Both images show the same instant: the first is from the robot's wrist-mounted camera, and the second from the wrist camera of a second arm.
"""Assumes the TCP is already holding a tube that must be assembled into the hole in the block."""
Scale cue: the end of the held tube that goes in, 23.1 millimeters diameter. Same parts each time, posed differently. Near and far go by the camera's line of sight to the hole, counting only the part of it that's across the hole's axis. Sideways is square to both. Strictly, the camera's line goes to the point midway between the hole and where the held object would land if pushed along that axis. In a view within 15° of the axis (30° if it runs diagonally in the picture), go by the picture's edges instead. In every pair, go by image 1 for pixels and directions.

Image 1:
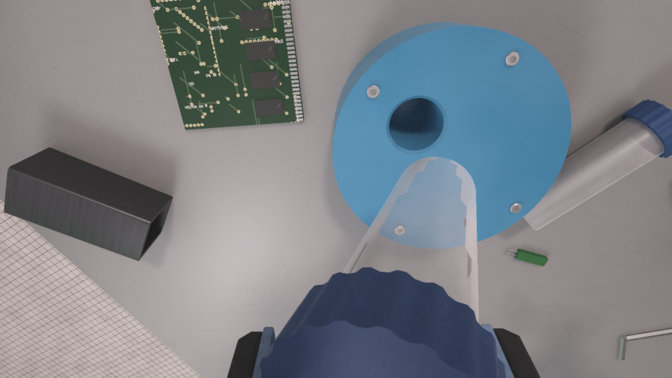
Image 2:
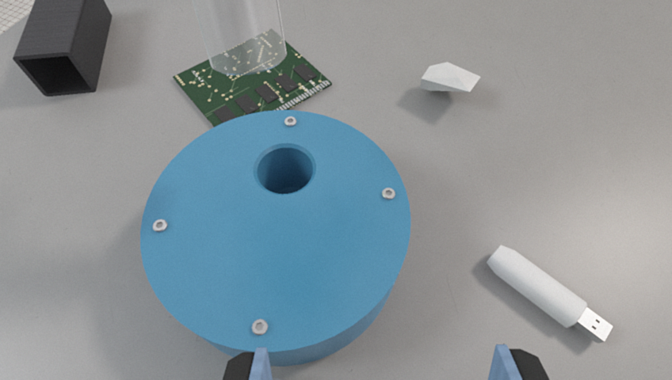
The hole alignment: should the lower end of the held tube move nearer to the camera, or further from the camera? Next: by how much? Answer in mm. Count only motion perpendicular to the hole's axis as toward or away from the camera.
0.6 mm nearer

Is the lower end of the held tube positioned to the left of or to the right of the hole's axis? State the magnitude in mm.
5.5 mm left

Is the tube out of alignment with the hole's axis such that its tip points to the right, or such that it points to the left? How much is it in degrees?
12° right

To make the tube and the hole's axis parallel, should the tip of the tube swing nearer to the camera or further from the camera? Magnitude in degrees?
16° nearer

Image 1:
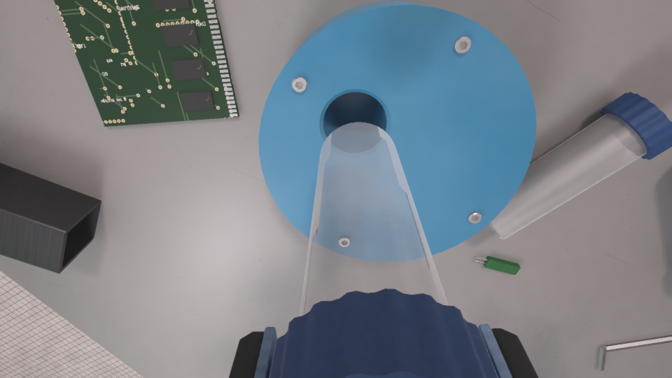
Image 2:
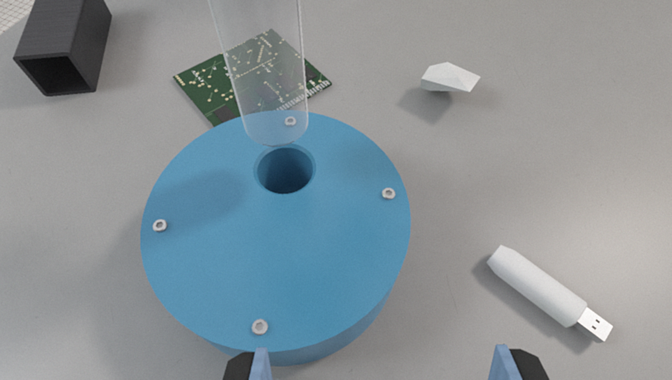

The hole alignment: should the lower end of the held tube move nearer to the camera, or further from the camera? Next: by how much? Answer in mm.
0.0 mm

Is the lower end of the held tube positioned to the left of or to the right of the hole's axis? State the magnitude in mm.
0.0 mm

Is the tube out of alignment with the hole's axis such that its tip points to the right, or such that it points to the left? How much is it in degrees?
0°

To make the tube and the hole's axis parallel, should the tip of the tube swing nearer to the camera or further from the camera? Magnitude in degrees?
0°
